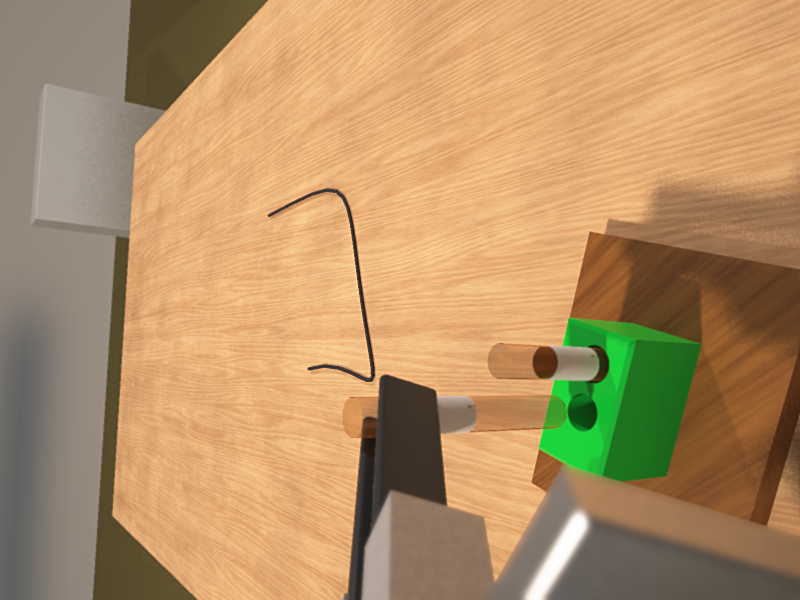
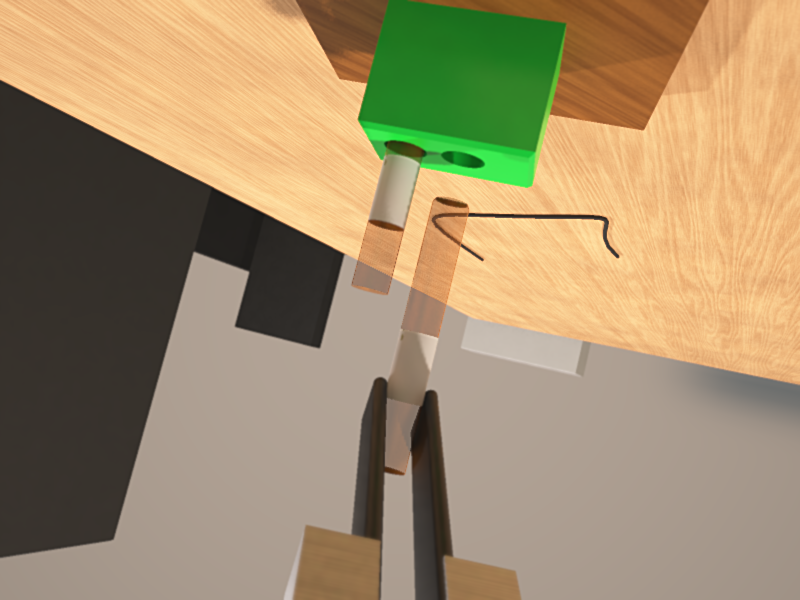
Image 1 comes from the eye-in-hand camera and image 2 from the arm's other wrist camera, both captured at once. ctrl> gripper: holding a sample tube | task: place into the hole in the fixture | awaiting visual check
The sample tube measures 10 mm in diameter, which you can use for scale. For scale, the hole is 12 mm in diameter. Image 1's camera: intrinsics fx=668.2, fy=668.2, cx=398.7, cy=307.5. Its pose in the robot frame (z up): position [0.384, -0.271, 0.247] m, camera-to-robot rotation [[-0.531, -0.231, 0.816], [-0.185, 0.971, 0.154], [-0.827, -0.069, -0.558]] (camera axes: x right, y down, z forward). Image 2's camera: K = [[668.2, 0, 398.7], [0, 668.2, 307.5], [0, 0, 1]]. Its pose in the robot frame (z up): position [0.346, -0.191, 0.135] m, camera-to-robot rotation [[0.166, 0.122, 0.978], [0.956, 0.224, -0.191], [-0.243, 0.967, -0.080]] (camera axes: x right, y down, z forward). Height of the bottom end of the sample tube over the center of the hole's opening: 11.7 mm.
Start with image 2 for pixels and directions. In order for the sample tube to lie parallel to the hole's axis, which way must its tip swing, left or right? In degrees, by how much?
0°
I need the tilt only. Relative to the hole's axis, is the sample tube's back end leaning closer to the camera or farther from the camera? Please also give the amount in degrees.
0°
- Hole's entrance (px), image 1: (582, 412)
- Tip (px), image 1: (555, 411)
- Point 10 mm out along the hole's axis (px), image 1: (560, 413)
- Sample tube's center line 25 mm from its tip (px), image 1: (494, 413)
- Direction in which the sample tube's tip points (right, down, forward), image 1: [0.83, 0.07, 0.56]
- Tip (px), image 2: (451, 202)
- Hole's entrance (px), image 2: (462, 159)
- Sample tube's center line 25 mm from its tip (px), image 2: (429, 293)
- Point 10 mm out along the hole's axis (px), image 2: (454, 195)
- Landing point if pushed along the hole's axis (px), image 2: (462, 160)
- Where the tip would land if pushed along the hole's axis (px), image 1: (581, 411)
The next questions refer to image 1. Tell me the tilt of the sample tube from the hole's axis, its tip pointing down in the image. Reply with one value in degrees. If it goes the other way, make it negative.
0
